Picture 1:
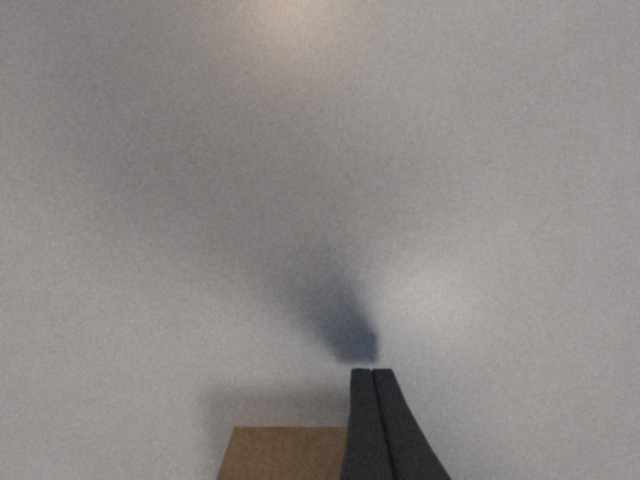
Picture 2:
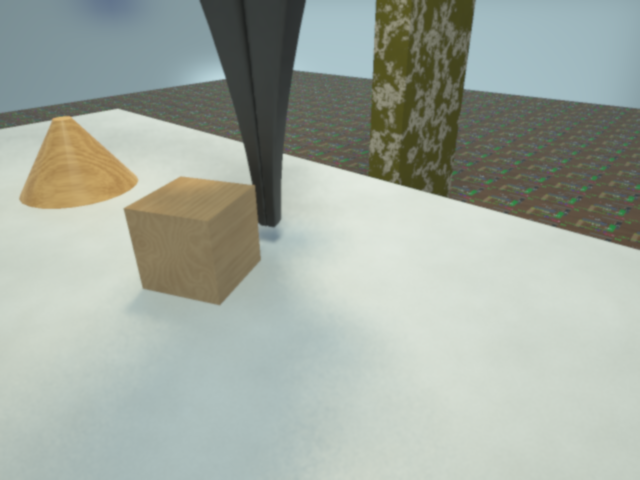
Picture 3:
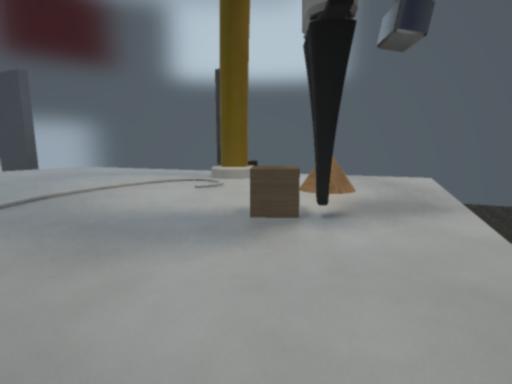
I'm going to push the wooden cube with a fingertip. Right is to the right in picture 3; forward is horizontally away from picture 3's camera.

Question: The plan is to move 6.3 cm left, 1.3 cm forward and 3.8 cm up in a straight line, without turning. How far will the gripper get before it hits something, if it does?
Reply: About 1.6 cm
